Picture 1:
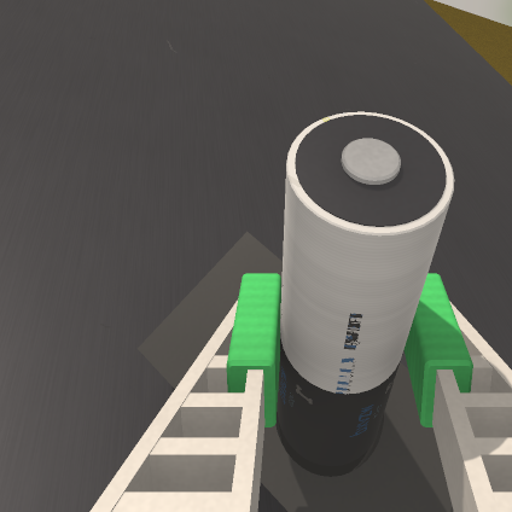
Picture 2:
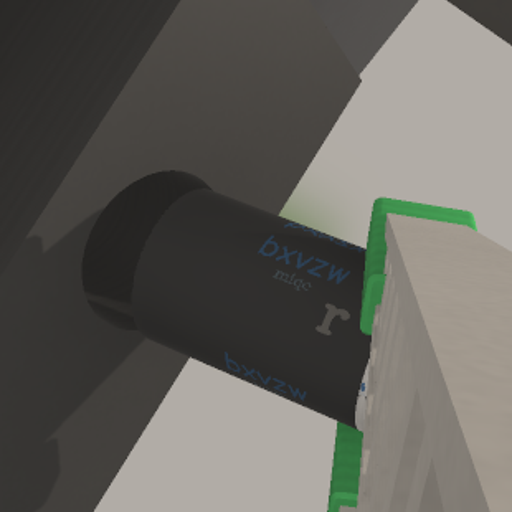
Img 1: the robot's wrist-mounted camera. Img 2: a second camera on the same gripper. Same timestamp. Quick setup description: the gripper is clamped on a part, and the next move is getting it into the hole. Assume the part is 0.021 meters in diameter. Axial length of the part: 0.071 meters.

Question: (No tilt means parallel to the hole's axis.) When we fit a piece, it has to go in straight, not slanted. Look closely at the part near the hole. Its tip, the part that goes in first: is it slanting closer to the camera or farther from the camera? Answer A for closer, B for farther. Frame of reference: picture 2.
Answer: A

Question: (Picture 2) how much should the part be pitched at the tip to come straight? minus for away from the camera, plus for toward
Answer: -14°

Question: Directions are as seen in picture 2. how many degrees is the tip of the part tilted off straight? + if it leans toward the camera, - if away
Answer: +14°

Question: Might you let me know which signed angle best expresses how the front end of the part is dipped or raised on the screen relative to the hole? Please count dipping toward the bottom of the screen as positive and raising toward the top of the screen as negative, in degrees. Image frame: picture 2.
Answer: +8°

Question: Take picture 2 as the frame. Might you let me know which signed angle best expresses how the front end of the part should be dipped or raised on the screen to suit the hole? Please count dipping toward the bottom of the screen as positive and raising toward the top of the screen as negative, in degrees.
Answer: -8°
